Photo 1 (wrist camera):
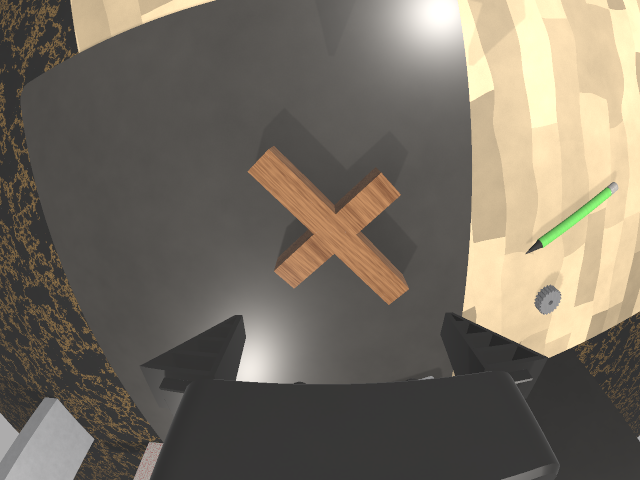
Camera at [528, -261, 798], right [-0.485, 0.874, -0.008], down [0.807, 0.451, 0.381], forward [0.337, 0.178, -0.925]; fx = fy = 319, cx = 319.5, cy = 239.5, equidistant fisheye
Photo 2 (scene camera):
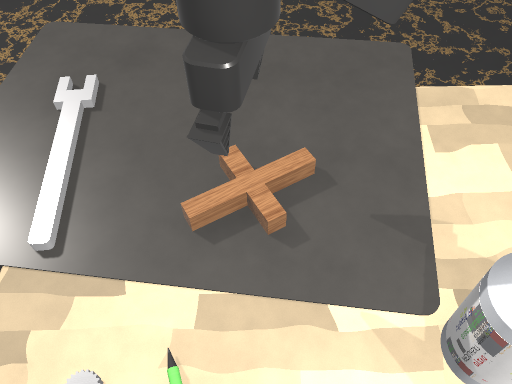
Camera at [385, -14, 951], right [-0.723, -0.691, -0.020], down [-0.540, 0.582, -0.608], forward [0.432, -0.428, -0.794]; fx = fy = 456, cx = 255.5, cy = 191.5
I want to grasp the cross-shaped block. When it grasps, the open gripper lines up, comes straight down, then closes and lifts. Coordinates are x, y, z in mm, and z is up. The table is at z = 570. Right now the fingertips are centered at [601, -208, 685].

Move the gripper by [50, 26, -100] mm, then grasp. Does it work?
No
